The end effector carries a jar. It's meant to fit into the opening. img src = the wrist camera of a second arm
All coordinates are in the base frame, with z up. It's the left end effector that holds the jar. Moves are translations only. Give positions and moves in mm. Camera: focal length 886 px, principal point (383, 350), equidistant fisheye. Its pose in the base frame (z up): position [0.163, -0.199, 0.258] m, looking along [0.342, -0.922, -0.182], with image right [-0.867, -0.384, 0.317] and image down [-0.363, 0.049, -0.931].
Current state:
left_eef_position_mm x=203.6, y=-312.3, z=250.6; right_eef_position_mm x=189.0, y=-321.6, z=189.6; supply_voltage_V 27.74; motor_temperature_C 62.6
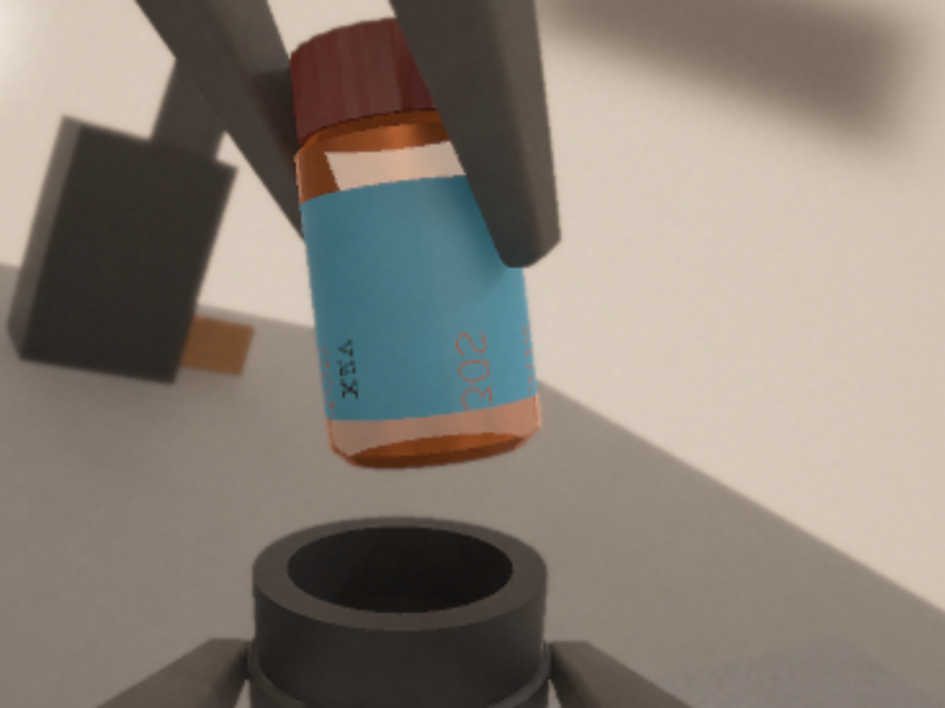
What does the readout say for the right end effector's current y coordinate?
-321.6

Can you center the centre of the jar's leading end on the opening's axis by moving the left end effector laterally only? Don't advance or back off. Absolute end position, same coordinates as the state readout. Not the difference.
x=210.5, y=-317.0, z=248.8
